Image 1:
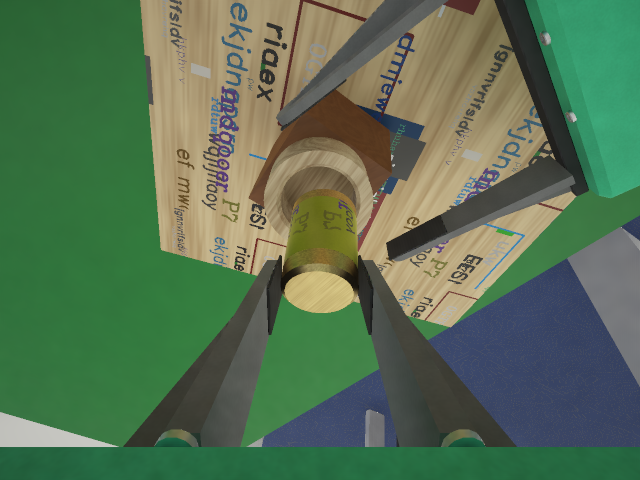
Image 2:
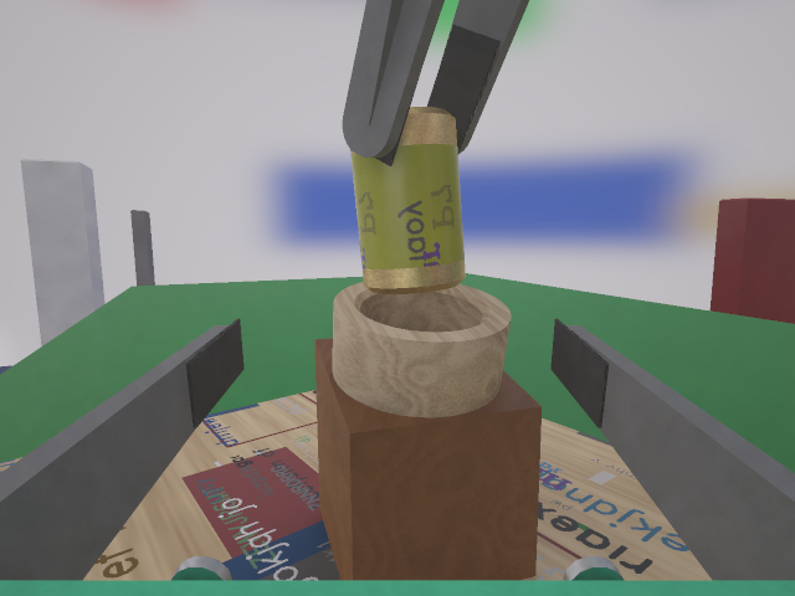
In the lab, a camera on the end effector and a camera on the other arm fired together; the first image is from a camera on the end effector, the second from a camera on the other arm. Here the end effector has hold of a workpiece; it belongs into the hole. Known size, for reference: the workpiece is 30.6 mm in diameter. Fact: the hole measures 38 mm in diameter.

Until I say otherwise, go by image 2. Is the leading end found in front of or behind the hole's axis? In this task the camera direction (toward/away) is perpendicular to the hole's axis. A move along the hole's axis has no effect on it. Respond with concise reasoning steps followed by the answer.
Image 2: leading end at (415, 286), hole at (421, 304)
Image 1: leading end at (324, 211), hole at (318, 204)
Let g be the gap along the axis, d the offset away from image 2's camera, and s the offset to the right in image 2
s ≈ -2.5 mm
In image 2 it looks 5.2 mm out along the axis: 0.94 g + 0.35 d = 5.2
In image 1 it looks 2.9 mm across the axis (right is positive): -0.83 d - 0.56 s = 2.9
Solving: g = 6.2 mm, d = -1.8 mm
Answer: In front

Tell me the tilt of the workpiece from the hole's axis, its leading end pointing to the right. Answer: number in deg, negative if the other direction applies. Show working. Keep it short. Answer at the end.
Leading end at (415, 286)
30 mm back along its center line: (406, 184)
If it were straight, that would be at (423, 185)
The difference has a component of 16.8 px to the left
At about 3.5 px/mm, that's 16.8 / 3.5 = 4.8 mm
Its rear end leans asin(4.8 / 30) = 9° that way, so its leading end points to the right
Answer: 9

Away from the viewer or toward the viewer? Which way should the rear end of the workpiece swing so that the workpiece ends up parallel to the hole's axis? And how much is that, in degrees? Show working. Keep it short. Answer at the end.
If it were straight, the workpiece would be seen about 72° from end-on
It's seen about 82° from end-on
Its rear end leans 82 - 72 = 10° away from the viewer, so its leading end points toward the viewer
Answer: 10° toward
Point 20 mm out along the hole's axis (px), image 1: (318, 223)
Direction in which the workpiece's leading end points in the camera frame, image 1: [0.05, -0.70, 0.71]
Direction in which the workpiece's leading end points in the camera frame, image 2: [0.09, 0.98, 0.16]
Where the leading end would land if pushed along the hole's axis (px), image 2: (413, 305)
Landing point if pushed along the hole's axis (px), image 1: (324, 206)
